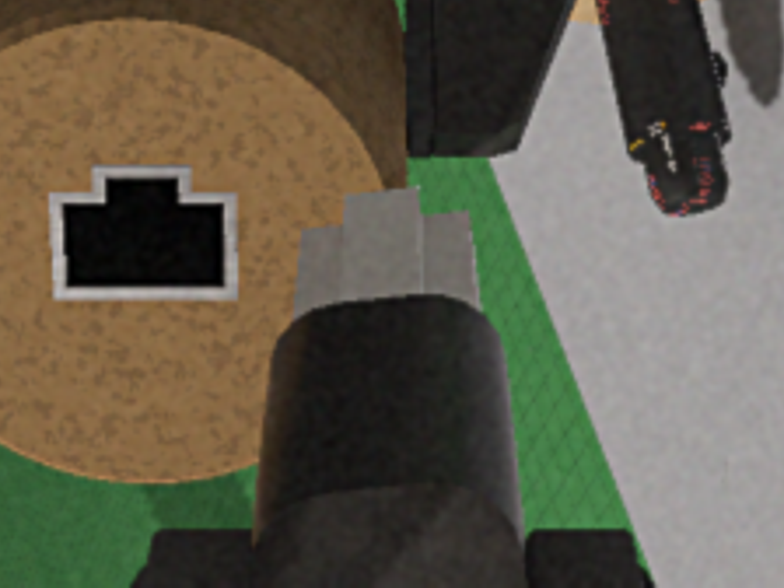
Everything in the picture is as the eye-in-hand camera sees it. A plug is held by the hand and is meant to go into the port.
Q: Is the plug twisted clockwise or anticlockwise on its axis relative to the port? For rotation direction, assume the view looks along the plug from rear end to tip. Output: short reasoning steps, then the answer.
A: Across its tip, its midline runs from (307, 270) to (474, 251)
Matched to the port, that would run from (306, 260) to (474, 260)
So it's rolled about 7° anticlockwise
Answer: anticlockwise
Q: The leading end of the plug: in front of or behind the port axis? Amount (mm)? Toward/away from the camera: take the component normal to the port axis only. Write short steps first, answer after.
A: Tip at (390, 260), port at (144, 246)
Gap along the axis ≈ 10.0 mm
Pushed straight in, it lands at (391, 191)
Its miss has a component of 84.1 px toward the viewer
Scale that way ≈ 12.11 px/mm
Offset = 84.1 / 12.11 = 6.9 mm
Answer: 6.9 mm in front
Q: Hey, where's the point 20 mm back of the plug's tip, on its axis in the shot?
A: (390, 435)
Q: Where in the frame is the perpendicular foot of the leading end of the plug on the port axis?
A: (125, 318)
